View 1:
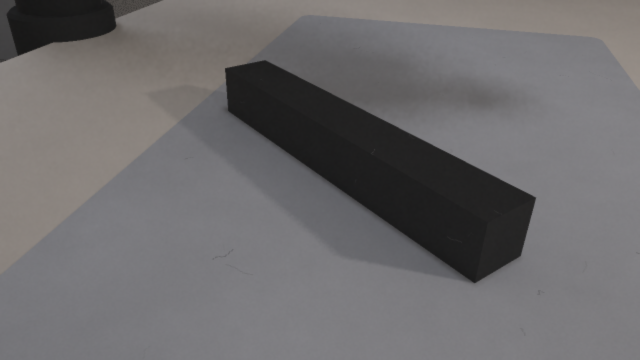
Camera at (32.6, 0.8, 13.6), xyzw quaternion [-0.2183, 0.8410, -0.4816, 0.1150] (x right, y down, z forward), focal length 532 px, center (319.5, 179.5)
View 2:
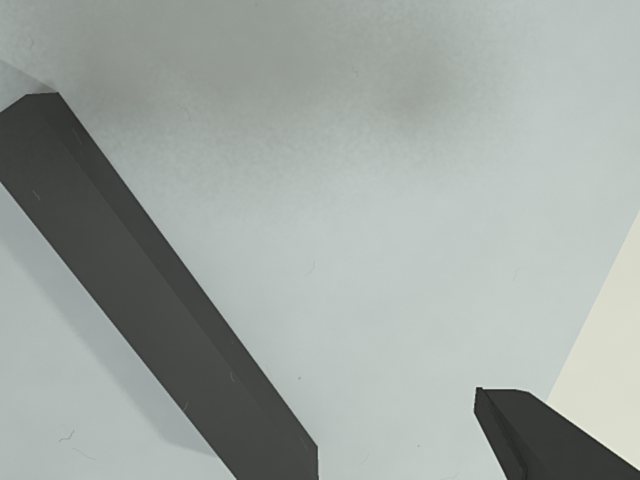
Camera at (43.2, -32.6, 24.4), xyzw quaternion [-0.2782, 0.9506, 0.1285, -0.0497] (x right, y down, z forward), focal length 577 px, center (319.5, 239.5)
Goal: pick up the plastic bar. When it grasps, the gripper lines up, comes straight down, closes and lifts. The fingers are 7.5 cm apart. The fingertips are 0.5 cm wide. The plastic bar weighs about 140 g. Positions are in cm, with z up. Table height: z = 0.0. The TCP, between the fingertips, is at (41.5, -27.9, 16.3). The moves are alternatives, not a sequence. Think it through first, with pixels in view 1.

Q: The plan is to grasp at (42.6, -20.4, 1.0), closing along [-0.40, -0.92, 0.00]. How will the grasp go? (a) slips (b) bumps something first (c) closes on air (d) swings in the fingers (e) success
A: Open fingertips: (279, 181) and (395, 139)
Their height above the table: 1.0 cm
Way in: clear.
The fingers overlap it by 1.9 cm from their tips.
Width at the pads: 2.8 cm
Once gripped, the pads press on it head-on.
Weight: about 140 g
Center of mass: (343, 143), 0.6 cm horizontally from the middle of where it's gripped
The pads can hold that.
Answer: e

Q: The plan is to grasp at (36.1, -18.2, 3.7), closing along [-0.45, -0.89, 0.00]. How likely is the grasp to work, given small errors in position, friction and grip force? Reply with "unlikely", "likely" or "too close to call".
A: Open fingertips: (396, 187) and (528, 137)
Their height above the table: 3.7 cm
Way in: clear.
Between the pads: nothing. They close 0.9 cm short of it.
Answer: unlikely

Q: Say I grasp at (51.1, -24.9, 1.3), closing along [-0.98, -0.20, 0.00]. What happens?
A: Open fingertips: (199, 84) and (310, 99)
Their height above the table: 1.3 cm
Way in: clear.
The fingers overlap it by 1.5 cm from their tips.
They meet a corner or a slope.
That's too steep for friction to hold.
Answer: It slips out as the fingers close.

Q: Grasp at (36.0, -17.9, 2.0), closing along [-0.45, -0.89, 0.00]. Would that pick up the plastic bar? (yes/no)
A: Open fingertips: (391, 231) and (520, 176)
Their height above the table: 2.0 cm
Way in: clear.
The fingers overlap it by 0.9 cm from their tips.
Width at the pads: 2.8 cm
Once gripped, the pads press on it head-on.
Weight: about 140 g
Center of mass: (343, 143), 7.6 cm horizontally from the middle of where it's gripped
The pads can hold that.
Answer: yes
